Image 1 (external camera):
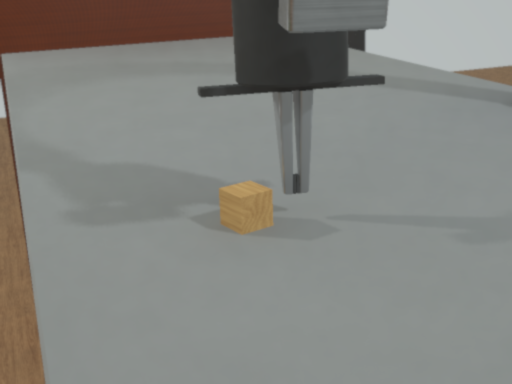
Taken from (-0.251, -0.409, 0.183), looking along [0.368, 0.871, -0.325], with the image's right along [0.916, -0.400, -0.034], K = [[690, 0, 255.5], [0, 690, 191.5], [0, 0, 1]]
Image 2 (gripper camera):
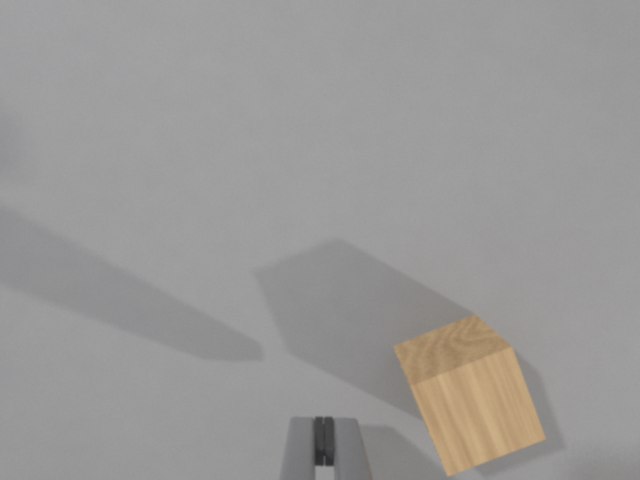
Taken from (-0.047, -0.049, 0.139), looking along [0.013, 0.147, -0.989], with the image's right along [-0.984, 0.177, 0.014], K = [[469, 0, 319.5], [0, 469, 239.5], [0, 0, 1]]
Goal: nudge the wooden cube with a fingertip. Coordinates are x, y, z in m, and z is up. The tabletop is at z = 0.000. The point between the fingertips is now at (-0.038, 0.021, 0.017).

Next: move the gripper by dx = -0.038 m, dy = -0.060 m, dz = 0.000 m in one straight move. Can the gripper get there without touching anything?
Yes.
